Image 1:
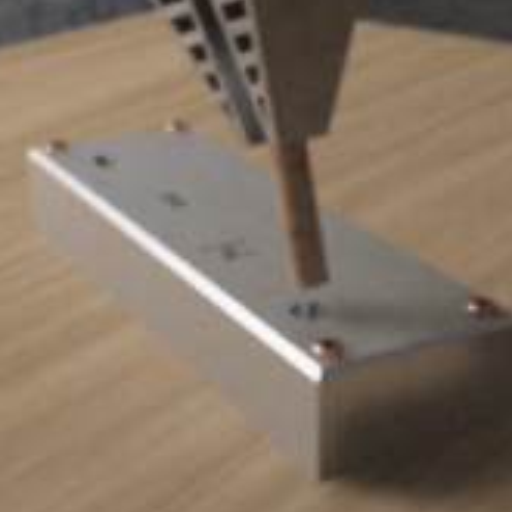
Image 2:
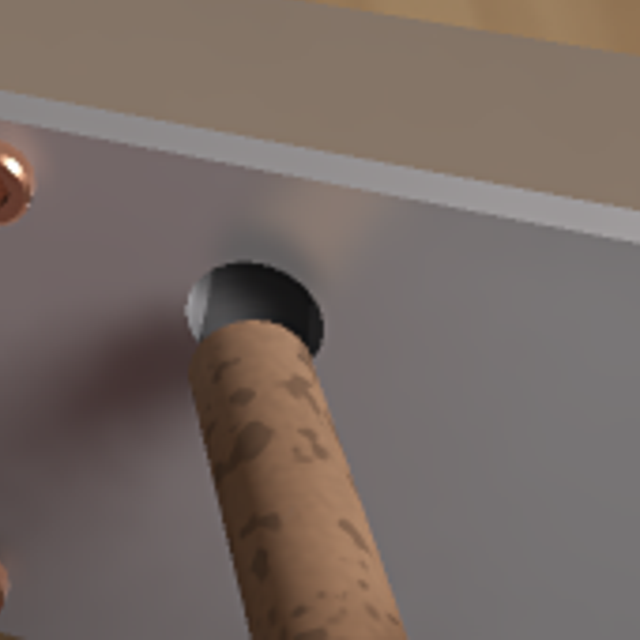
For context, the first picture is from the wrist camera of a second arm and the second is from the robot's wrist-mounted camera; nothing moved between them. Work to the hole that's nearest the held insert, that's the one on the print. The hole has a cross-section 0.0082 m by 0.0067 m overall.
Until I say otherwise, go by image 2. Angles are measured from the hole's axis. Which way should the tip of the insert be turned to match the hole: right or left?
Right
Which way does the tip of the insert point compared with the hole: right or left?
Left
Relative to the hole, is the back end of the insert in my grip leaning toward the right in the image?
Yes
